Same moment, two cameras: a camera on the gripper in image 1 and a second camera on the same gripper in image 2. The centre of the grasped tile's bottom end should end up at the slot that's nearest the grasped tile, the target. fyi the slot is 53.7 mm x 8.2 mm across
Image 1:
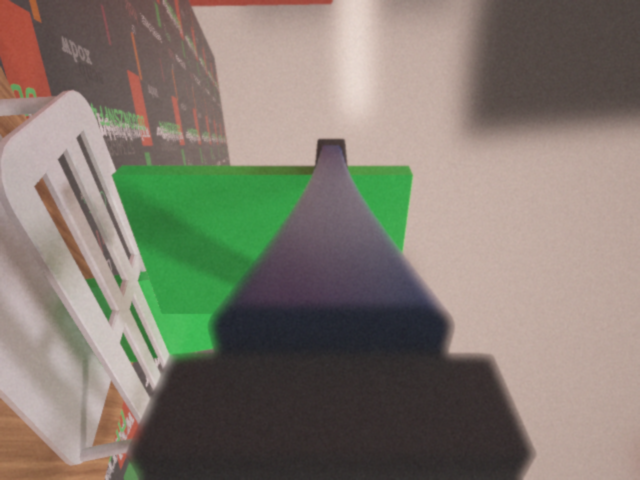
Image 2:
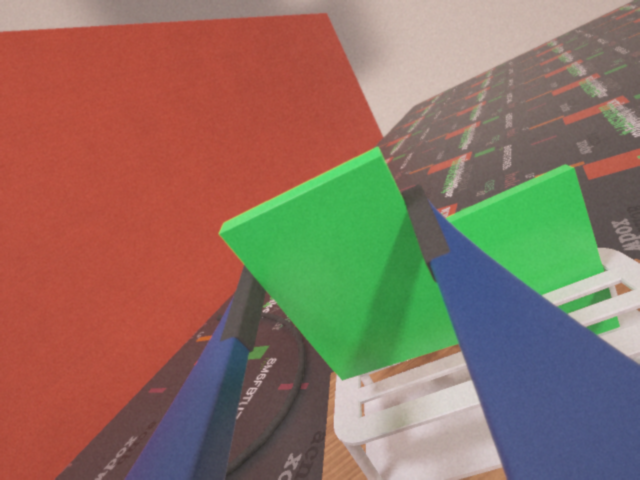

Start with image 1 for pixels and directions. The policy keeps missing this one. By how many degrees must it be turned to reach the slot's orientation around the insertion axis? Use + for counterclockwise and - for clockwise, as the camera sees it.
3°
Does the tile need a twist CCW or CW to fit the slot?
It needs a 3° twist CCW.
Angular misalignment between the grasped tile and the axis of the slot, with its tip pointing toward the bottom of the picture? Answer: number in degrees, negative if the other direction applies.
-7
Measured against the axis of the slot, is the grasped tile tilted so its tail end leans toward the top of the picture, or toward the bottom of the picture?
down
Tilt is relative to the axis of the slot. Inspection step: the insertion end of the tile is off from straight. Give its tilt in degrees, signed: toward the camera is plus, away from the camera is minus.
-10°
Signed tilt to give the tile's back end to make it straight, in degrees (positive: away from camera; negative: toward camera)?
+10°
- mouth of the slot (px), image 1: (84, 259)
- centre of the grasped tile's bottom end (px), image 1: (143, 247)
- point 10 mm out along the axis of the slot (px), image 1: (120, 255)
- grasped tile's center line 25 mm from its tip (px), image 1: (223, 247)
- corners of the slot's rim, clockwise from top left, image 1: (48, 172), (118, 310), (112, 328), (35, 187)
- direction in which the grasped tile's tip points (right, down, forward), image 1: [-1.00, 0.00, 0.00]
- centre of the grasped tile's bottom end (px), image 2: (401, 355)
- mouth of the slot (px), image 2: (420, 387)
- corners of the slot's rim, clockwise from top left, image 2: (359, 400), (482, 358), (489, 372), (359, 416)
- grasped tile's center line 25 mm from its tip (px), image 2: (375, 315)
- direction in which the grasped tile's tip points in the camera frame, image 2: [0.47, 0.73, 0.50]
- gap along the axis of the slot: 16.7 mm
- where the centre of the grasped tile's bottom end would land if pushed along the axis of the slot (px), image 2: (417, 385)
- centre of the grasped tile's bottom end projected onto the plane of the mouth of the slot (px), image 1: (84, 254)
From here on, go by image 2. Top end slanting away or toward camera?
toward
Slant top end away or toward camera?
away
